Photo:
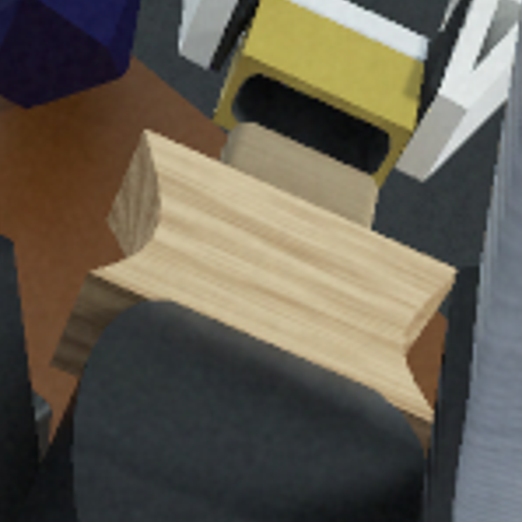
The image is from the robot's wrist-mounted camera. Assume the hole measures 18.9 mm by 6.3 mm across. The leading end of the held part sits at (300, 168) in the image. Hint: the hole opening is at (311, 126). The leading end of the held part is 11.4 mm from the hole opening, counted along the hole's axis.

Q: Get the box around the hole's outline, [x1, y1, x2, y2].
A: [228, 70, 394, 180]

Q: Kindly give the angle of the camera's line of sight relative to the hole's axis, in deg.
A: 29.2 degrees

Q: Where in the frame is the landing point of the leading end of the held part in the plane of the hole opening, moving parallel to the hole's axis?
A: (313, 117)

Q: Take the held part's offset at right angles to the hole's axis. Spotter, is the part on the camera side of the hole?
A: Yes

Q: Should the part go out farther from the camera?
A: Yes

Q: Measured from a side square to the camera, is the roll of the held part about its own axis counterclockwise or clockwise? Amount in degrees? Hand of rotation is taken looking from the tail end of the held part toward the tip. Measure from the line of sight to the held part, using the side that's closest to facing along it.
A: Clockwise, 12.9 degrees

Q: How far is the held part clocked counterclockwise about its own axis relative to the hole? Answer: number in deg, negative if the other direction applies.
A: 0.0
